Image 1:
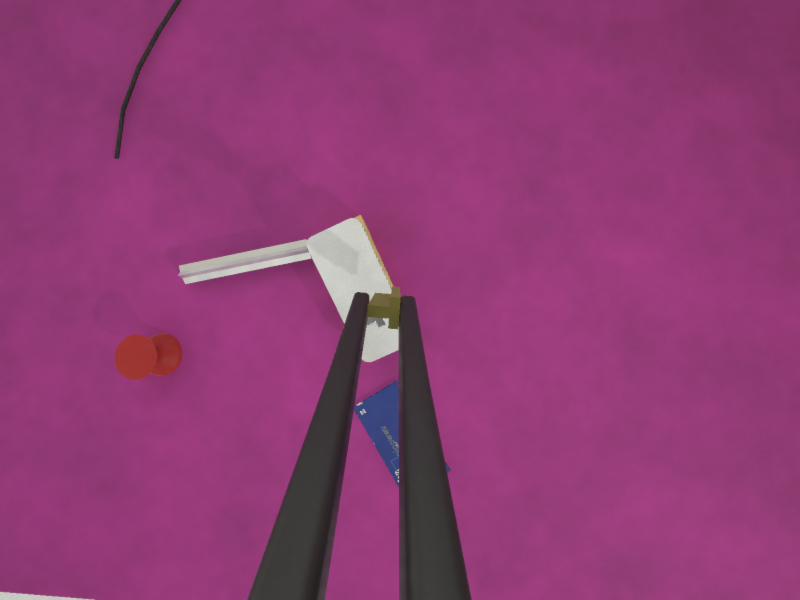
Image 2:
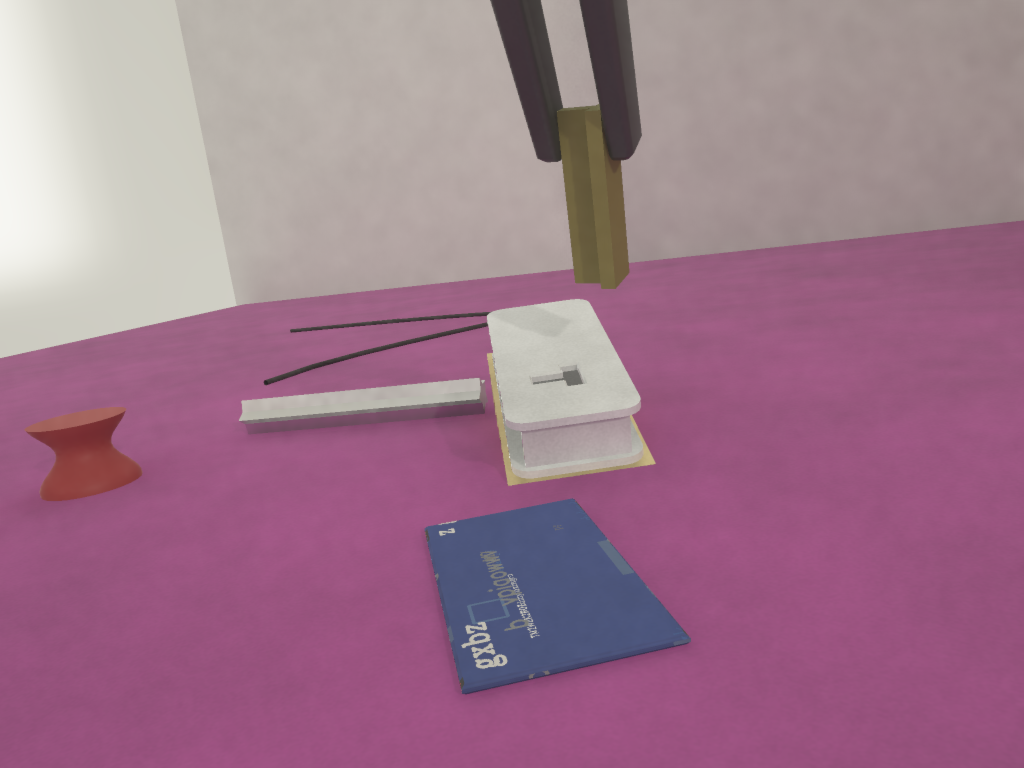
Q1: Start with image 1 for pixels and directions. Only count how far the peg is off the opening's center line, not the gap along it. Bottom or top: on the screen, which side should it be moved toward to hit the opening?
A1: bottom

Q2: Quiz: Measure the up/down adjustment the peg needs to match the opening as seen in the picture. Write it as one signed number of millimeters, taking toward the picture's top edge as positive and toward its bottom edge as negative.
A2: -16 mm

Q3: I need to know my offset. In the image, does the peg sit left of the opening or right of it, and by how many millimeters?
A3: Right of it, 10 mm

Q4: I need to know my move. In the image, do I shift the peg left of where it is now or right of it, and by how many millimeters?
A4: Left of it, 10 mm

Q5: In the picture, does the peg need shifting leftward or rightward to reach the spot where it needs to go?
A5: It needs shifting leftward.

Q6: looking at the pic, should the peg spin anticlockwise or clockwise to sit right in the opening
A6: anticlockwise

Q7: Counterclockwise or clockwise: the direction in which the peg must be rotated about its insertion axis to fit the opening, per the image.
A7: counterclockwise

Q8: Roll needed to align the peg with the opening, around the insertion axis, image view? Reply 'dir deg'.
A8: ccw 29
